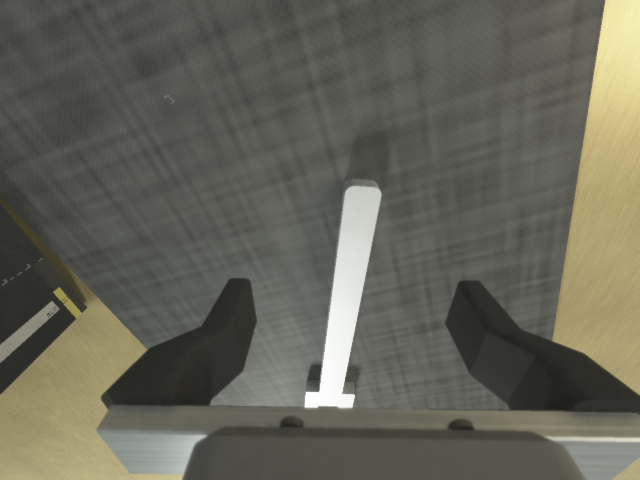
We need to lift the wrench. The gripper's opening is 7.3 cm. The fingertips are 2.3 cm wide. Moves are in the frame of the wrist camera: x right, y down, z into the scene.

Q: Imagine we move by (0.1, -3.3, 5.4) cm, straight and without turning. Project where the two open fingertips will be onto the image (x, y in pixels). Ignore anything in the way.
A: (278, 223) and (407, 224)

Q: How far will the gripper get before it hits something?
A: About 4.6 cm

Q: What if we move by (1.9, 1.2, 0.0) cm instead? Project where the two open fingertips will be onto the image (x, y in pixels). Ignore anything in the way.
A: (306, 335) and (503, 337)

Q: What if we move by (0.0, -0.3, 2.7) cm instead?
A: (267, 283) and (424, 285)

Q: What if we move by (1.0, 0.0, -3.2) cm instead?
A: (263, 329) and (548, 333)

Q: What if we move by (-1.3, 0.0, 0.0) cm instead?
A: (219, 302) and (415, 304)

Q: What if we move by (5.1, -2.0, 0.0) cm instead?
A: (391, 249) and (589, 250)

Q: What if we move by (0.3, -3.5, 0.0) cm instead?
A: (262, 209) and (459, 210)

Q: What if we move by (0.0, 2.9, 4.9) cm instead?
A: (275, 335) and (409, 336)

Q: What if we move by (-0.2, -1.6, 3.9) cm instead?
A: (267, 254) and (410, 255)
